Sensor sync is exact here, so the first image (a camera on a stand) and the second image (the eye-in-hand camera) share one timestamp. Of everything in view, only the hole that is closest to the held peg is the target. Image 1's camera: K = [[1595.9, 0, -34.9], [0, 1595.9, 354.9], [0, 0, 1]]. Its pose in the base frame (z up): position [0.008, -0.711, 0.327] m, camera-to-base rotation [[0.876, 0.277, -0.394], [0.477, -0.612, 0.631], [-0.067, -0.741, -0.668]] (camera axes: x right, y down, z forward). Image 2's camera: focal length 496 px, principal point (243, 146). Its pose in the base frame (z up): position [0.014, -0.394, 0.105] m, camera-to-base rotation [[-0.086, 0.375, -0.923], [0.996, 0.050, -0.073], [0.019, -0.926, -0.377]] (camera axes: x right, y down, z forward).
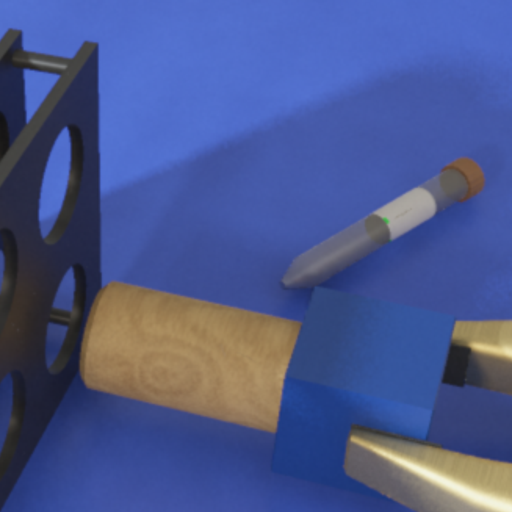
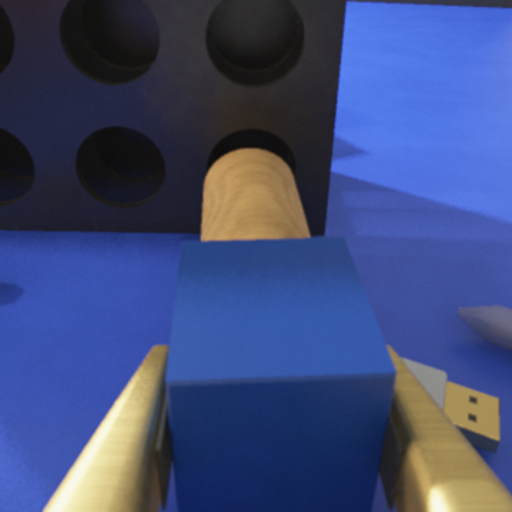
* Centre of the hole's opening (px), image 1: (66, 319)
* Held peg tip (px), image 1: (94, 333)
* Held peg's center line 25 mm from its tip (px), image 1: (180, 352)
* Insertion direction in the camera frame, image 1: [-0.91, -0.22, 0.34]
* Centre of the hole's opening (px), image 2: (251, 170)
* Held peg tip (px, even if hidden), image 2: (249, 186)
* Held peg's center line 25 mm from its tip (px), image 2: (253, 227)
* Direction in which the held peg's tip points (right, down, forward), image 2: [-0.04, -0.42, 0.91]
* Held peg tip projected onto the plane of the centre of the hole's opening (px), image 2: (248, 175)
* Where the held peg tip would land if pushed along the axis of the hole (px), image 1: (65, 326)
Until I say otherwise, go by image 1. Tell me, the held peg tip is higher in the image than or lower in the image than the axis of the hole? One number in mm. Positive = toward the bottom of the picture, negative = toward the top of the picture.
2.1
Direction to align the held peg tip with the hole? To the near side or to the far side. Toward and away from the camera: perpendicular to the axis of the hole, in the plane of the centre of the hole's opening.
Near side
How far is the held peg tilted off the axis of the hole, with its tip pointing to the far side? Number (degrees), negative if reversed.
-4
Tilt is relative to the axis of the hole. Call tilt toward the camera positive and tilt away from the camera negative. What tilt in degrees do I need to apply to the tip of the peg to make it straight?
-4°
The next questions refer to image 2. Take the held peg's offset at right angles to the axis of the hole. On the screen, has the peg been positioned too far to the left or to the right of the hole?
It has been positioned too far to the left.
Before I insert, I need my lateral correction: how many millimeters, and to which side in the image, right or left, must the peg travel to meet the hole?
1.0 mm, right
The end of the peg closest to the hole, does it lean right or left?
It leans left.
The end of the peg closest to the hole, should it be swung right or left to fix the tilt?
It should be swung right.
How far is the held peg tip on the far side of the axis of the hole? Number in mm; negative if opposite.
2.0
